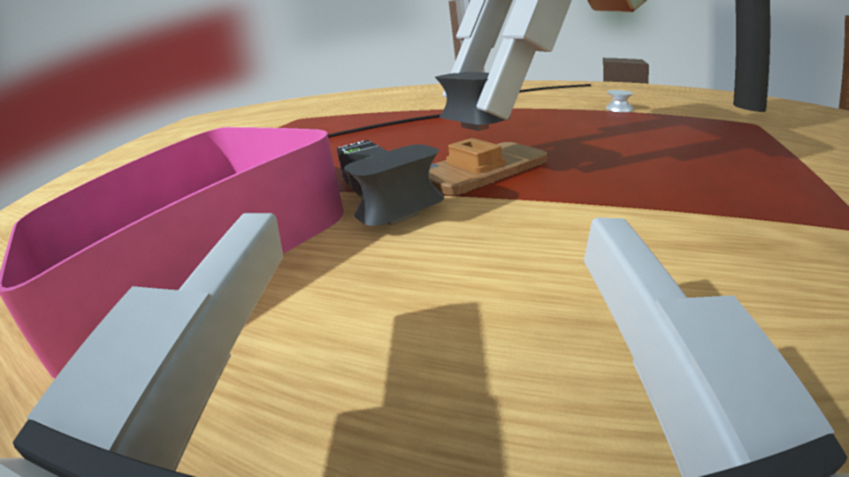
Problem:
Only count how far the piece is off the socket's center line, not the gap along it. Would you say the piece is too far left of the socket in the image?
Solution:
No
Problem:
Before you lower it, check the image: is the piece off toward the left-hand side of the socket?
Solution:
No
